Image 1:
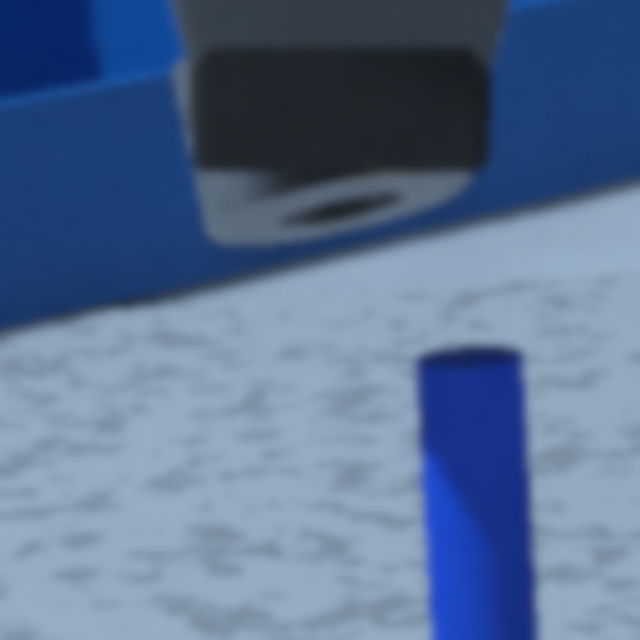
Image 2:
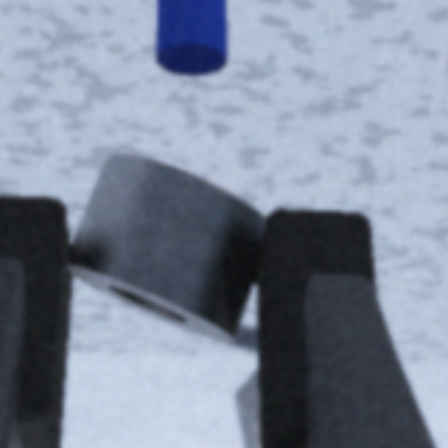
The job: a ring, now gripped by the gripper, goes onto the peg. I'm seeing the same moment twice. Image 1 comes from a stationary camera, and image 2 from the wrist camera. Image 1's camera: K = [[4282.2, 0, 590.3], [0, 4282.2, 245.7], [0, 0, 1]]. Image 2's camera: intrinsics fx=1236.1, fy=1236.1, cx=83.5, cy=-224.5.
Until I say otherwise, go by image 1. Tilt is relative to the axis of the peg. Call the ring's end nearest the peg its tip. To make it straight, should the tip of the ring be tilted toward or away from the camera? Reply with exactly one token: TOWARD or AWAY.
AWAY

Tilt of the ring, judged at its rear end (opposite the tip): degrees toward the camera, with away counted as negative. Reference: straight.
-19.6°

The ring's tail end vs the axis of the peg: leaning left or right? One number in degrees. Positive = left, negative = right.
9.2

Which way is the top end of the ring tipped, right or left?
It's tipped left.

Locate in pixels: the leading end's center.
(341, 210)

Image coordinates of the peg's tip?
(469, 356)

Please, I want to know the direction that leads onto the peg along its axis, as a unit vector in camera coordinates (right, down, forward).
[0.05, 0.98, 0.19]

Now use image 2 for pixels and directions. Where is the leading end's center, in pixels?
(188, 190)

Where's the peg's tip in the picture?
(191, 60)

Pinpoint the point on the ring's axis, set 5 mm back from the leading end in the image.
(167, 249)

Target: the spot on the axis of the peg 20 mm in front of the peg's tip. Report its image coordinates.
(188, 307)

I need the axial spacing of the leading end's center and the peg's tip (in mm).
9 mm

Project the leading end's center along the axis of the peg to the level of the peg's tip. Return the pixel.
(189, 94)

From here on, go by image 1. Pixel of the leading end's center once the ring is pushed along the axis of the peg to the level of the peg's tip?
(350, 363)
